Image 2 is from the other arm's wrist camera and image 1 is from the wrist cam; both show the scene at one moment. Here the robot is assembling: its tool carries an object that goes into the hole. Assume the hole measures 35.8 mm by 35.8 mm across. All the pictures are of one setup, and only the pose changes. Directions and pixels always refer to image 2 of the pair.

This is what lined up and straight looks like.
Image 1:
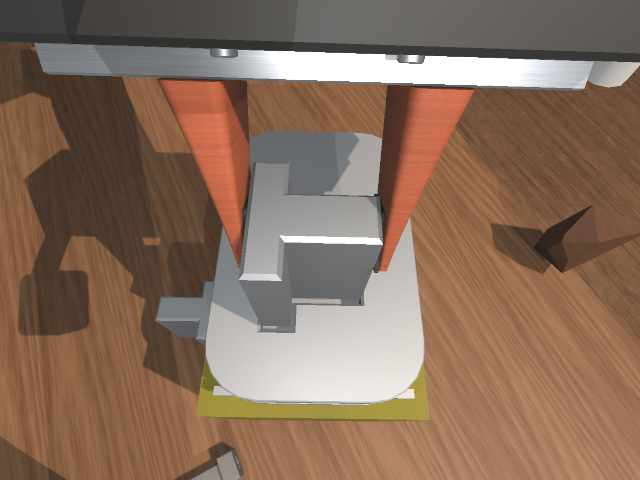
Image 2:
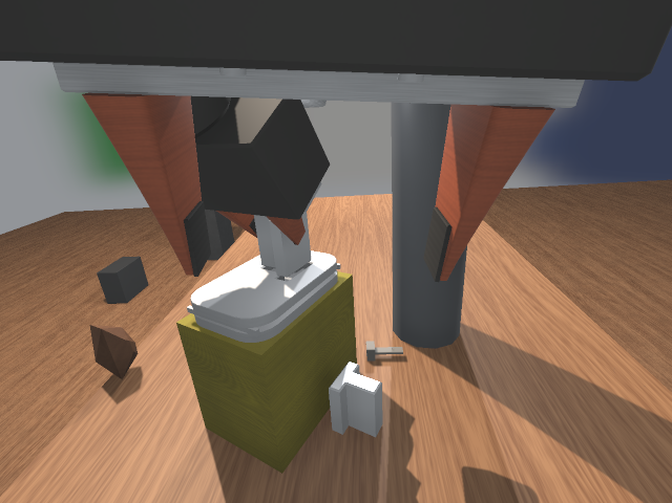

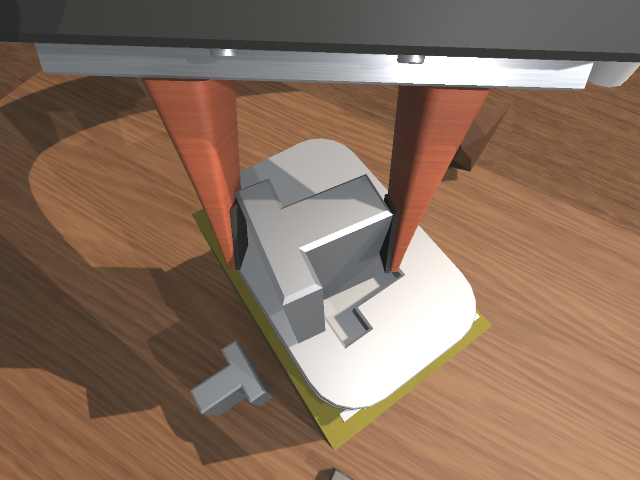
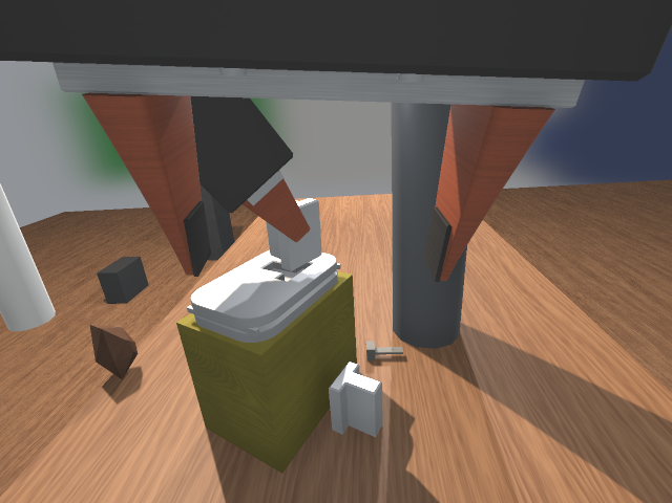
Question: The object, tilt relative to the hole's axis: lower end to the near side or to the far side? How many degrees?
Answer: Far side, 3.0 deg
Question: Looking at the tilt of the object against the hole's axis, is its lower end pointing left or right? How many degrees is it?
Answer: Left, 1.0 deg
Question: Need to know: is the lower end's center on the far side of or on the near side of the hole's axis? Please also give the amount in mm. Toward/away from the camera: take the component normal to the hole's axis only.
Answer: Near side, 12 mm
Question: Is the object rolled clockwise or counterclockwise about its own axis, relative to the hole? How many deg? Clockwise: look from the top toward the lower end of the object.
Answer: Clockwise, 9.5 deg
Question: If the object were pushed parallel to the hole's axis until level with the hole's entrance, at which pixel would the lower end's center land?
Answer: (293, 272)
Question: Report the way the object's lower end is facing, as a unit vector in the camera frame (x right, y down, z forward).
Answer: [0.05, 0.91, 0.42]

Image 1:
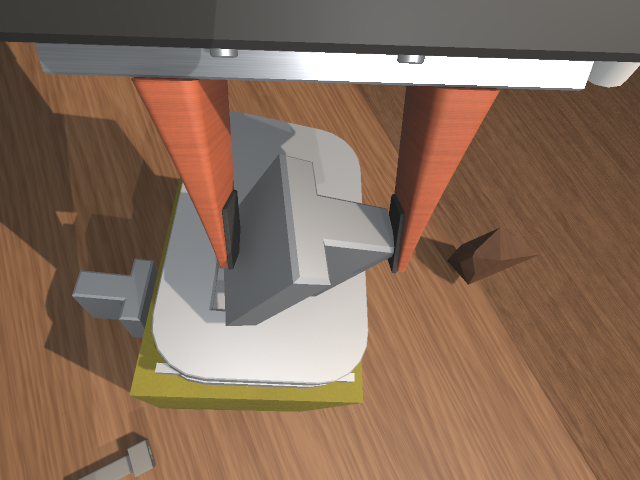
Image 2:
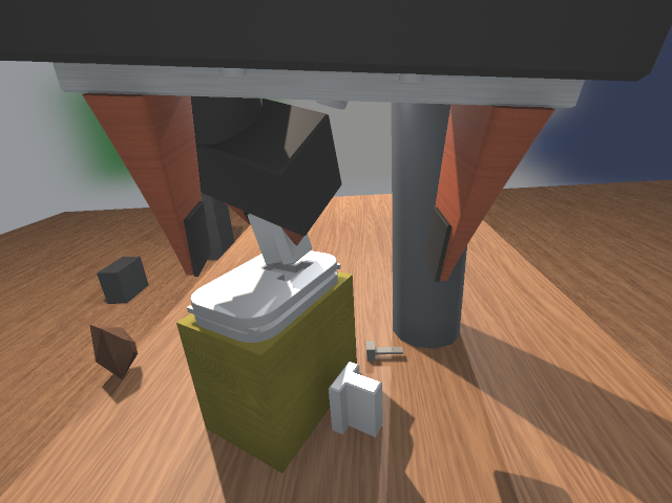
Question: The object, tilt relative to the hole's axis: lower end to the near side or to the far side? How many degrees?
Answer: Near side, 10.1 deg
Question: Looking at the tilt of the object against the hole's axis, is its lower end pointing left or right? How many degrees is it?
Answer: Right, 12.2 deg
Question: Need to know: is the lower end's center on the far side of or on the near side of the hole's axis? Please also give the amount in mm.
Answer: Far side, 5 mm
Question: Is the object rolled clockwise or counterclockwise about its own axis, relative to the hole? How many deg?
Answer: Counterclockwise, 9.5 deg
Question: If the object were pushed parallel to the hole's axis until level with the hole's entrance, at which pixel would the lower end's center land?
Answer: (287, 264)
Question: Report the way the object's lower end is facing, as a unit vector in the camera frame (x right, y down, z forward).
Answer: [0.31, 0.92, 0.23]

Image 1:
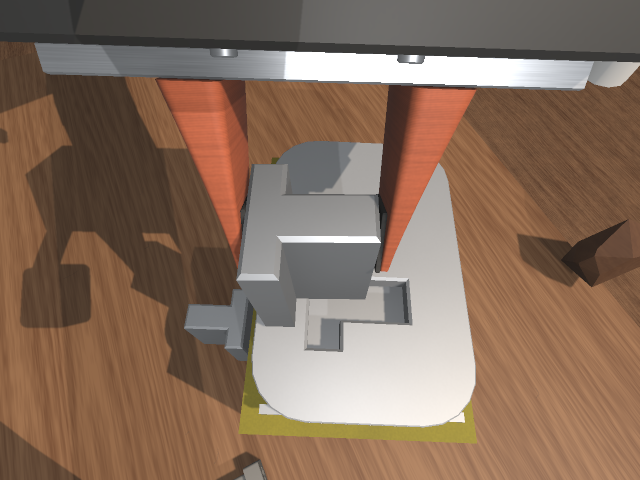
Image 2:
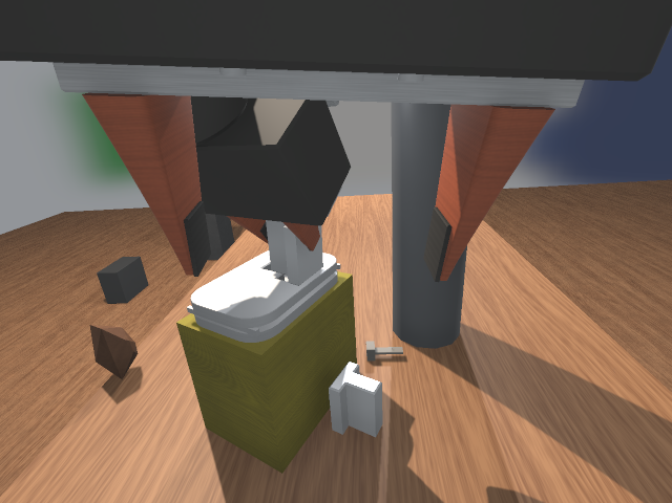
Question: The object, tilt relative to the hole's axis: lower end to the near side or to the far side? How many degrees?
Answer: Far side, 2.0 deg
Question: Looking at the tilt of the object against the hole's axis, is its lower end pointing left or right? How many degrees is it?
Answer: Left, 2.0 deg
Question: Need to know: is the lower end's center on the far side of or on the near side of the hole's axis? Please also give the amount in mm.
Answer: Near side, 14 mm
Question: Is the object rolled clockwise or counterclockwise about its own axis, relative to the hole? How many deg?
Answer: Counterclockwise, 0.9 deg
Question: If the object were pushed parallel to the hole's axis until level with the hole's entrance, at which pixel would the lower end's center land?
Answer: (294, 273)
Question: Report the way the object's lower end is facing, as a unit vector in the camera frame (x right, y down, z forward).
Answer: [0.04, 0.91, 0.40]
